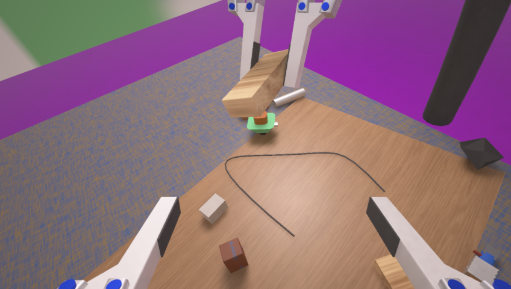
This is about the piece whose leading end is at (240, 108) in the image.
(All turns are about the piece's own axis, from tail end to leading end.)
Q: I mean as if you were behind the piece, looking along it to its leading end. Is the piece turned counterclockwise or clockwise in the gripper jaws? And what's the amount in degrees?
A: 16° clockwise
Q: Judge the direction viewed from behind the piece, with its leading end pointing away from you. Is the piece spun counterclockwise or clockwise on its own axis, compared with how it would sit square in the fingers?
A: clockwise
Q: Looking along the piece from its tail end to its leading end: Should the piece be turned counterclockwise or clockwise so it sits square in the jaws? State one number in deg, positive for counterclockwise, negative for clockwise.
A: 16
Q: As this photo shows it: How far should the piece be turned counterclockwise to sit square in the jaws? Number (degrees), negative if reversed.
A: -16
